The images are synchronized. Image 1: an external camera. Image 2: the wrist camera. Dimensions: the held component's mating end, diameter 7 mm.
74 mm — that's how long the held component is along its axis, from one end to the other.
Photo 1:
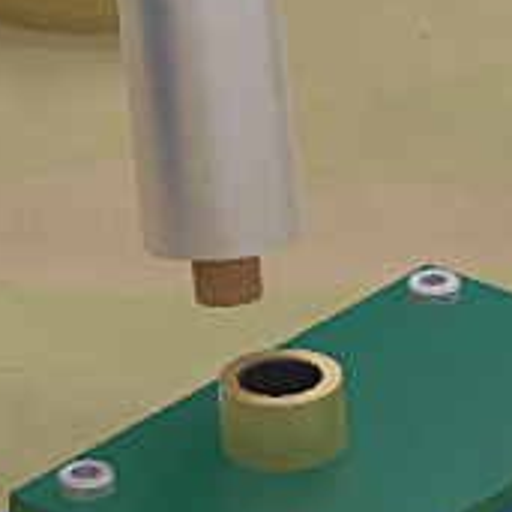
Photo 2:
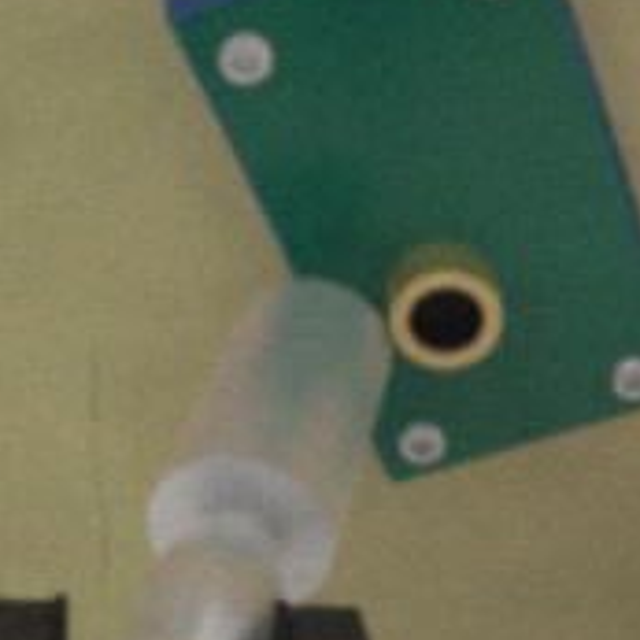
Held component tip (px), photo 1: [229, 298]
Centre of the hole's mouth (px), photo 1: [279, 376]
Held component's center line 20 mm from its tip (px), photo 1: [209, 105]
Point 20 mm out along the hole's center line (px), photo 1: [268, 192]
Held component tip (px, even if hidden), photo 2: [323, 322]
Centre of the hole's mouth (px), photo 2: [446, 320]
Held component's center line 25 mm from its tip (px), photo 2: [275, 445]
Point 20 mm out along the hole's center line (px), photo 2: [461, 424]
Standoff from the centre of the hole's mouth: 0.26 cm
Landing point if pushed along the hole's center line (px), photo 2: [323, 309]
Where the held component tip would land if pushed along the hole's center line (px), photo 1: [230, 321]
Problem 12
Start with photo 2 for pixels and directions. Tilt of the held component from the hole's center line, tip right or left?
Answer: Right
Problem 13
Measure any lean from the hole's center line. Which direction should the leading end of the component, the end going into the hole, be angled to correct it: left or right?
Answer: left
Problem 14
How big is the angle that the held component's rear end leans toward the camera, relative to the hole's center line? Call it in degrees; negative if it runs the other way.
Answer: 4
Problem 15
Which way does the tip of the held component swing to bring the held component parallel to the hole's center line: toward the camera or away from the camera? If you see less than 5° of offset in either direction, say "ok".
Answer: ok
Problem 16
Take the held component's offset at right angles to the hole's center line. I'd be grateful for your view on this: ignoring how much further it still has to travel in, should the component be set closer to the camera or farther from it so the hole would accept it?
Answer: farther
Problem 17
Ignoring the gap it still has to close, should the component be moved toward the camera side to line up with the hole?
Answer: No
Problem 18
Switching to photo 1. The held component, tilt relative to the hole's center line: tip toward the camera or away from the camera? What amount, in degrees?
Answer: Toward, 11°
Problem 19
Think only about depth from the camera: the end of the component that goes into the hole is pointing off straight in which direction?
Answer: Toward the camera
